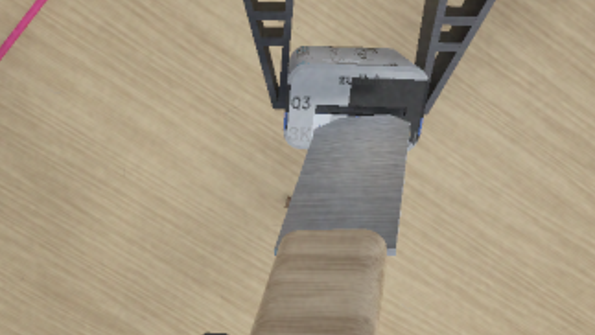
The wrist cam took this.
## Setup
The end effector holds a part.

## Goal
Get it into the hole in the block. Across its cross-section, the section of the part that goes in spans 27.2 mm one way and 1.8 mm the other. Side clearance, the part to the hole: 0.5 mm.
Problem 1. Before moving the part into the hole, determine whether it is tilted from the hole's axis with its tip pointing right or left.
right
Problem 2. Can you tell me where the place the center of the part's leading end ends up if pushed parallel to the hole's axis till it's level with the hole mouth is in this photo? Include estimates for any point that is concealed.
(361, 110)
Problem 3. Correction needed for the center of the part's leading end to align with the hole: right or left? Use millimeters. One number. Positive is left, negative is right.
0
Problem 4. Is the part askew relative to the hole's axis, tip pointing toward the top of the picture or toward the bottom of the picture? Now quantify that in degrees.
up, 13 degrees
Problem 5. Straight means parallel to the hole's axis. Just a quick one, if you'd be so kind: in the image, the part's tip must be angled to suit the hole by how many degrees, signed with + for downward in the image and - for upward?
+13°
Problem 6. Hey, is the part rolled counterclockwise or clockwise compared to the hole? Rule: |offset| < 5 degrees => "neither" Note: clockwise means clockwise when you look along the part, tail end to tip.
counterclockwise
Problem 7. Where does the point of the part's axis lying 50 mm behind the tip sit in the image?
(345, 199)
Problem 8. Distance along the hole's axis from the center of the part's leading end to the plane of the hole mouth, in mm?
Unclear when looking along the axis: probably 3 to 28 mm. A side view would help.
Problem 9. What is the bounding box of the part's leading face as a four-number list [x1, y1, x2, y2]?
[339, 114, 389, 120]
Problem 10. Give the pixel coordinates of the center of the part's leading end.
(364, 117)
